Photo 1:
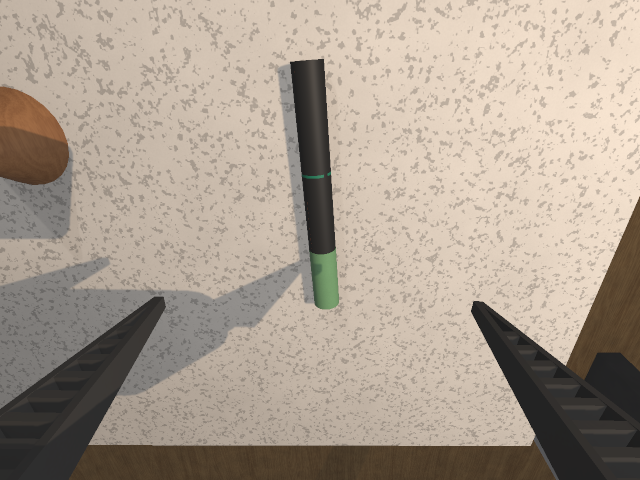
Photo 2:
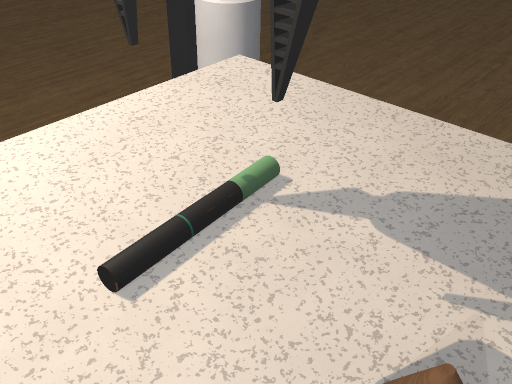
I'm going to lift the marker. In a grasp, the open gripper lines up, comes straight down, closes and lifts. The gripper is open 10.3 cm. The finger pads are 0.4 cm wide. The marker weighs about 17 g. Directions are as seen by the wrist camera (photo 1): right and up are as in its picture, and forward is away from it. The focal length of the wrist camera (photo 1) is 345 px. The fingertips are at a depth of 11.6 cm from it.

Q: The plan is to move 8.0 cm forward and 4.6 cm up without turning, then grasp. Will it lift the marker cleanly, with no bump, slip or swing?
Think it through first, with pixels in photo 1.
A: Open fingertips: (228, 196) and (409, 198)
Their height above the table: 0.5 cm
Way in: clear.
The fingers overlap it by 1.1 cm from their tips.
Width at the pads: 1.5 cm
Once gripped, the pads press on it about 5° from head-on.
Weight: about 17 g
Center of mass: (318, 201), 0.1 cm horizontally from the middle of where it's gripped
The pads can hold that.
Answer: Yes

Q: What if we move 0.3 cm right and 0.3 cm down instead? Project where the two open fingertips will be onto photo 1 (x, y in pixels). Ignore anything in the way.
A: (173, 311) and (480, 316)
